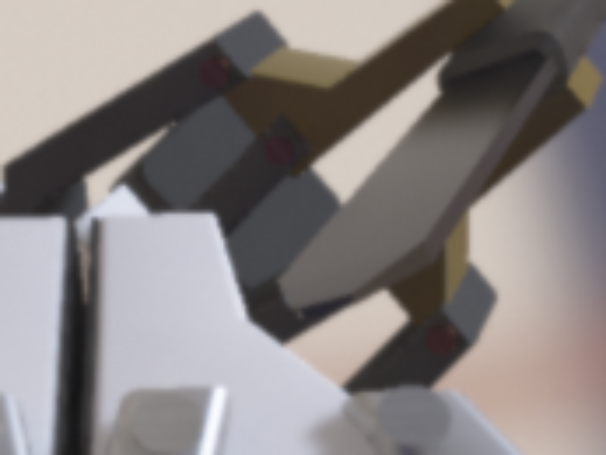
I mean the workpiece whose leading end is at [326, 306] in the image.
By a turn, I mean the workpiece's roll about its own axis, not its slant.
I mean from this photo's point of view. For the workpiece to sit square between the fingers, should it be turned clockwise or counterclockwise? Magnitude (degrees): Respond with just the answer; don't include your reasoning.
19.4 degrees counterclockwise

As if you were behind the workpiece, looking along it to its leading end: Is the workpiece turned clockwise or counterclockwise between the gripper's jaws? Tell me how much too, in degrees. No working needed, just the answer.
19.4 degrees counterclockwise
